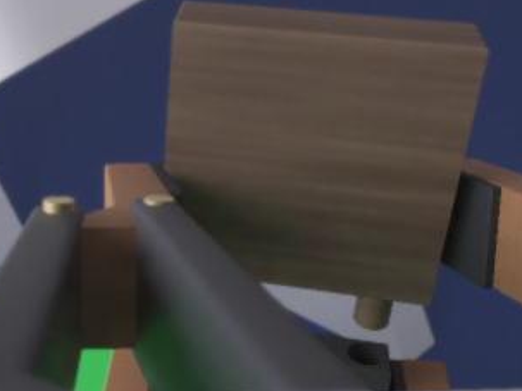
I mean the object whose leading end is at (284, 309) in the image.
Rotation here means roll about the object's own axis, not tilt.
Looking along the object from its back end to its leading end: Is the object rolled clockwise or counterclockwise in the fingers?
clockwise
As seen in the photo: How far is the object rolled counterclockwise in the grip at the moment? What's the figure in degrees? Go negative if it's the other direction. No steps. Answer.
-17
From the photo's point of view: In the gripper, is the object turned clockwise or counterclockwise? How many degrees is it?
17° clockwise
